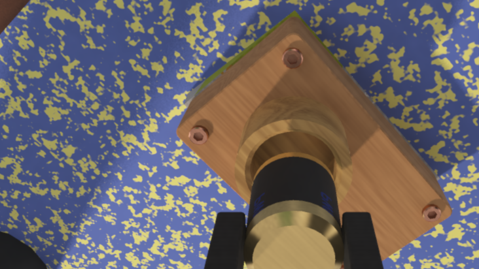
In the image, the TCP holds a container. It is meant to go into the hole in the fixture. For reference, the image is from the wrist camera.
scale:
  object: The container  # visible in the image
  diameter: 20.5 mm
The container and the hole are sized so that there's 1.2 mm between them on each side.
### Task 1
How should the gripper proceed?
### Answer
It's lined up and straight, so guide it straight in.

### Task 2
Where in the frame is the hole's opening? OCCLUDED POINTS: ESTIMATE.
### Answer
(293, 173)

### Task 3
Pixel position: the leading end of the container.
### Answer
(293, 184)

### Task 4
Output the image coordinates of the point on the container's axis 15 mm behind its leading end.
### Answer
(293, 219)

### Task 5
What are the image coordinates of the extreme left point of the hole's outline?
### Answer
(249, 173)

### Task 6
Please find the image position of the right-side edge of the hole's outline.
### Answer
(337, 173)

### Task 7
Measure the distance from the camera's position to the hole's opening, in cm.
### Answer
13.5 cm

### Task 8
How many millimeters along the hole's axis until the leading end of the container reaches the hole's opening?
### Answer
5.6 mm

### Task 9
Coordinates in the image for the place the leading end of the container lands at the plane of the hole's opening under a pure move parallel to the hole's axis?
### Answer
(293, 173)

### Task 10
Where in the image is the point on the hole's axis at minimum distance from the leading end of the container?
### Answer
(293, 184)
